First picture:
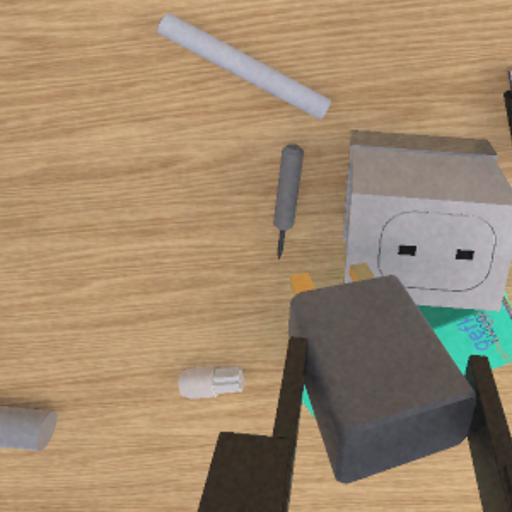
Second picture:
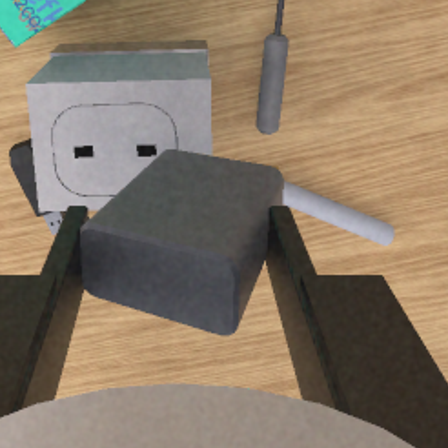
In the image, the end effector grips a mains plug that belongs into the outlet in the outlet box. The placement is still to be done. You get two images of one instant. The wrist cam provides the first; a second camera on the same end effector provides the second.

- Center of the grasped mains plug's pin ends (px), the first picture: (328, 272)
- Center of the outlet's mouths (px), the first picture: (436, 252)
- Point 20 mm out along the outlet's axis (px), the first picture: (444, 289)
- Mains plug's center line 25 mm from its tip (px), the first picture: (354, 326)
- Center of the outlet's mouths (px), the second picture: (115, 151)
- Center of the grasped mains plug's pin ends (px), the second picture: (234, 164)
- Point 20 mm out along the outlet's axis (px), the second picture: (107, 177)
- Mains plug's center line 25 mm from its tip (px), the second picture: (209, 200)
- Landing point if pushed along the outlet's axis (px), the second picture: (230, 145)
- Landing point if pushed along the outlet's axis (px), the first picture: (330, 246)
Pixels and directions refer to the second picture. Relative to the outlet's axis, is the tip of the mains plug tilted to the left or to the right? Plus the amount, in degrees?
Right, 23°
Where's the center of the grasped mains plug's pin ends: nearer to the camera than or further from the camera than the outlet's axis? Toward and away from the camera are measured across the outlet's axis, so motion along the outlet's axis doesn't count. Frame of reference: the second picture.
Nearer
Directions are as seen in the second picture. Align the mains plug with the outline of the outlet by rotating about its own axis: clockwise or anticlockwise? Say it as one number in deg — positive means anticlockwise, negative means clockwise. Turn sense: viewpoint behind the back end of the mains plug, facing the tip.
+2
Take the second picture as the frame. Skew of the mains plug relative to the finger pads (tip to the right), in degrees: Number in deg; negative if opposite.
+23
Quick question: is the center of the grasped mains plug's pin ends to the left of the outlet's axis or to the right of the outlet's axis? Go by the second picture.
Right
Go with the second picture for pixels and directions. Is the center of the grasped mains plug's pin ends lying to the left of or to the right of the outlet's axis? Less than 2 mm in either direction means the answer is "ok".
Right
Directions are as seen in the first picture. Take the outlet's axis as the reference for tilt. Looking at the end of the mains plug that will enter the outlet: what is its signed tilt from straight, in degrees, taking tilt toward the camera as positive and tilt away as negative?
5°
